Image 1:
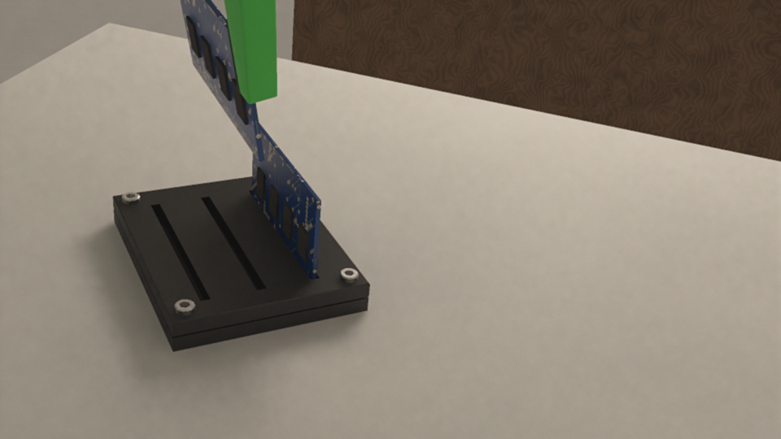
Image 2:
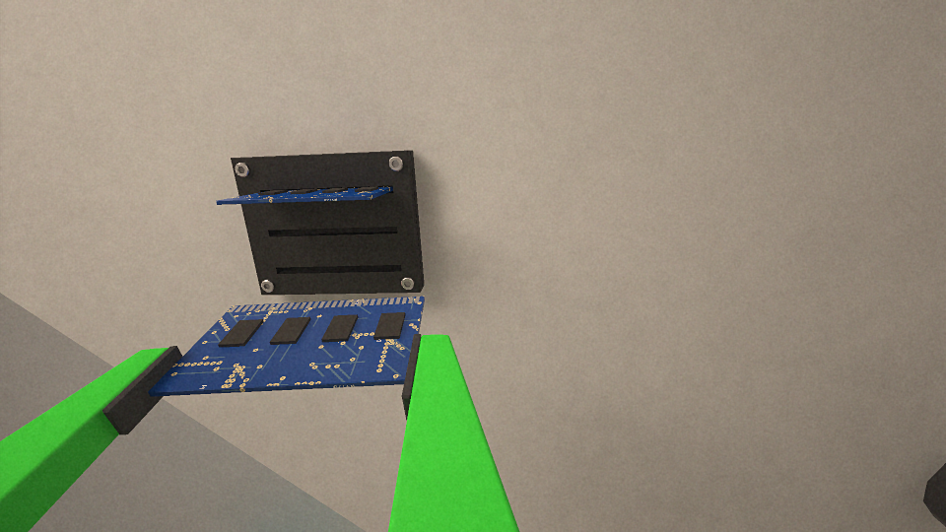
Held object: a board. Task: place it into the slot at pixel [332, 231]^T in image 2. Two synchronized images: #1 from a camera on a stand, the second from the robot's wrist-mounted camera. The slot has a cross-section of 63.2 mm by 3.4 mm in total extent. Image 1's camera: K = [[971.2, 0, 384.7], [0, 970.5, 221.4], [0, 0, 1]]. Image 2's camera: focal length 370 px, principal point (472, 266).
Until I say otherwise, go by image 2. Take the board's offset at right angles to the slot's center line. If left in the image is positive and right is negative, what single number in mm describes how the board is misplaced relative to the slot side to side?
-25 mm
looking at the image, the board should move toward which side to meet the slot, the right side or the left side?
the left side
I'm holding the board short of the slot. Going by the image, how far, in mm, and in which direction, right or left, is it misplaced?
25 mm, right
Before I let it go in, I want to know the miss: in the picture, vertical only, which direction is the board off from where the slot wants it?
Down
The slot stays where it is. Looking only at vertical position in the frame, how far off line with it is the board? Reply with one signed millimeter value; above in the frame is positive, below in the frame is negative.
-9 mm
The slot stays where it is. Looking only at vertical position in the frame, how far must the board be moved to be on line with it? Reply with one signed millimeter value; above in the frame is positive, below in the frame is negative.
+9 mm
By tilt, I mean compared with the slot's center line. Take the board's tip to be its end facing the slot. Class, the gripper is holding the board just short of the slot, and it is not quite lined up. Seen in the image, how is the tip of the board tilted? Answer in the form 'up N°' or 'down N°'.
up 11°
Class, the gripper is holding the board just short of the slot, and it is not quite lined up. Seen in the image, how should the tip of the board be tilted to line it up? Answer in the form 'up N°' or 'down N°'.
down 11°
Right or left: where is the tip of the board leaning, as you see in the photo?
left
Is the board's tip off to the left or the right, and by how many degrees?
The left, 4°
